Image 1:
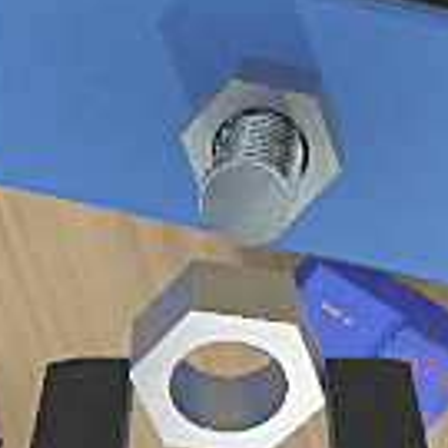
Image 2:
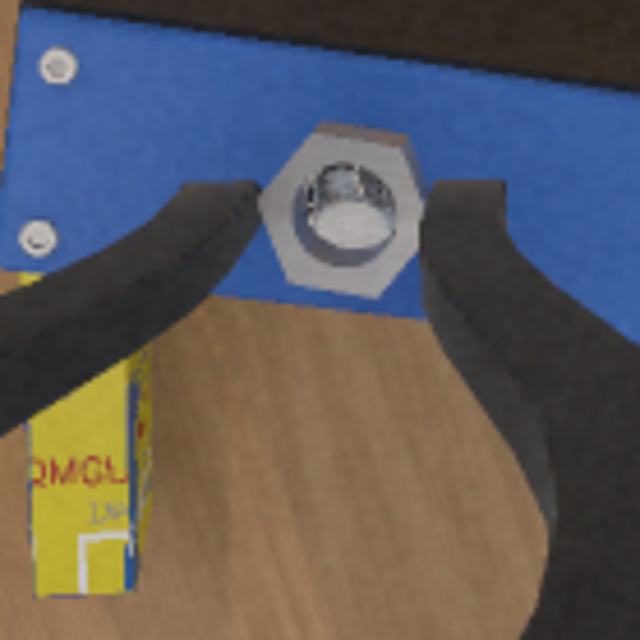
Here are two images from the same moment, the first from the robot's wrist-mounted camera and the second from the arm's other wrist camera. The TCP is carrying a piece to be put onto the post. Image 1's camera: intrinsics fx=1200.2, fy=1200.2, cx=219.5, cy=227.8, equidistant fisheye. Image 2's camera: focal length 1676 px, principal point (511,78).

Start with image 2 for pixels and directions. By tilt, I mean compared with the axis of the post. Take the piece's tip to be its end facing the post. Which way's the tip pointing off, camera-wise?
Away from the camera.
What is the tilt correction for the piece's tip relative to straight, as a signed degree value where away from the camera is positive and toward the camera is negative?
-6°
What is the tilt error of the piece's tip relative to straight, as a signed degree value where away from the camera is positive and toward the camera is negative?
+6°
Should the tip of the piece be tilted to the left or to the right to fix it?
The tip should be tilted to the left.
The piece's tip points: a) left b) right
b
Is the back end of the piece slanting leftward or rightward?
It slants leftward.
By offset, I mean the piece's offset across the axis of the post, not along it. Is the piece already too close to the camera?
Yes
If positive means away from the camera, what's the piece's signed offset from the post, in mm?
-8 mm
